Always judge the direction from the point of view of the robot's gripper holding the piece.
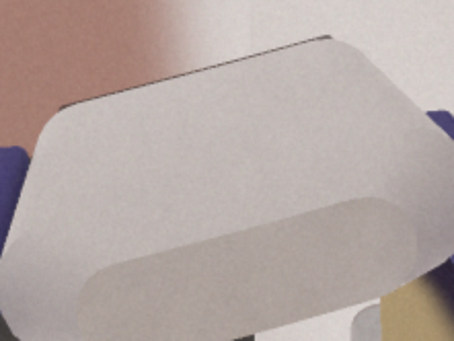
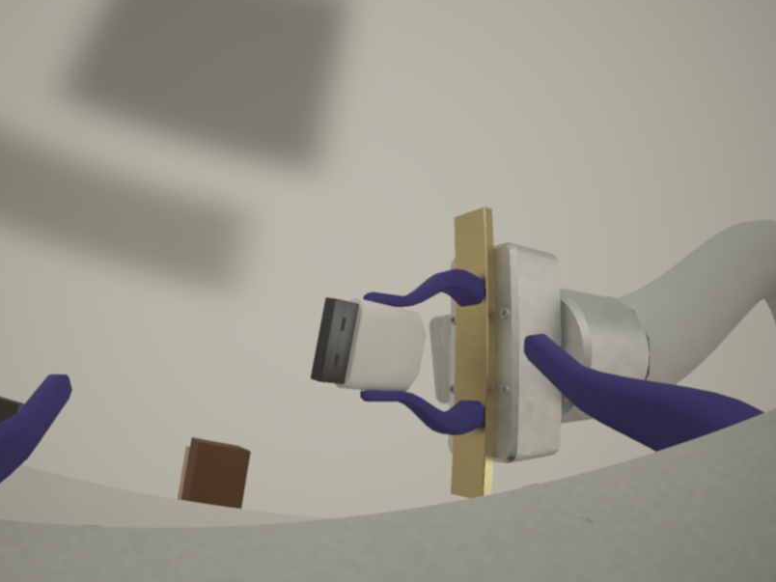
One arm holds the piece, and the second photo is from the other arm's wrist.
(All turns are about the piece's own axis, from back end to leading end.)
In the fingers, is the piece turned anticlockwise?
Yes
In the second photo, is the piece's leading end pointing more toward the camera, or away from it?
Toward
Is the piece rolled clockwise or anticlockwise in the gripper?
Anticlockwise
